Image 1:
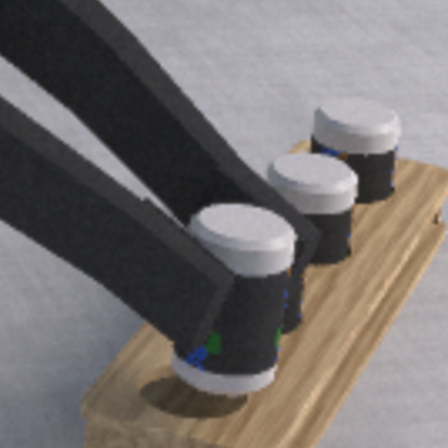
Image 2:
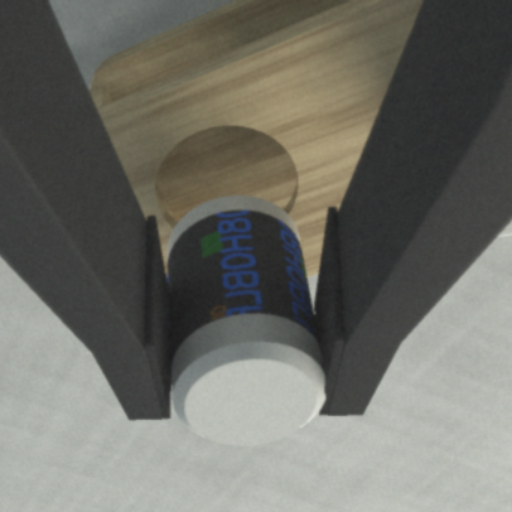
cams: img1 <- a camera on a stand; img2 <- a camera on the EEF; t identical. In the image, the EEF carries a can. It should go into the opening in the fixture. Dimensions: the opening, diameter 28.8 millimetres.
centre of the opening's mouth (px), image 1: x=193, y=390
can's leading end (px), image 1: x=221, y=374
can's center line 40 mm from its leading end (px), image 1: x=242, y=232
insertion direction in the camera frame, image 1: [-0.08, 0.92, 0.39]
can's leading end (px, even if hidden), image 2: x=232, y=245
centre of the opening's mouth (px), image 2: x=226, y=190
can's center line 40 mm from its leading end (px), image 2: x=248, y=392
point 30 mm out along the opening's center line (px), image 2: x=228, y=291
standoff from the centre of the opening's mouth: 7.7 mm
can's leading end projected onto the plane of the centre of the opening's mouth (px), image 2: x=231, y=221
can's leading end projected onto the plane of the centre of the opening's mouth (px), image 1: x=218, y=400

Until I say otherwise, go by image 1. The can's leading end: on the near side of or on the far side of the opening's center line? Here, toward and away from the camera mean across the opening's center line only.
near side

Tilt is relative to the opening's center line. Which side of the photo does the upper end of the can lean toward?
The right.

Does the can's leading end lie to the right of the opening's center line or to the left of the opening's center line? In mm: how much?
right, 6.8 mm

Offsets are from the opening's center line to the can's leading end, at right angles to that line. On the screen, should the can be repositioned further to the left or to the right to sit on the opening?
It should be repositioned further to the left.

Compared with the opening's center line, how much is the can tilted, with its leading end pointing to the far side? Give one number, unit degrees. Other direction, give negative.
-2.4
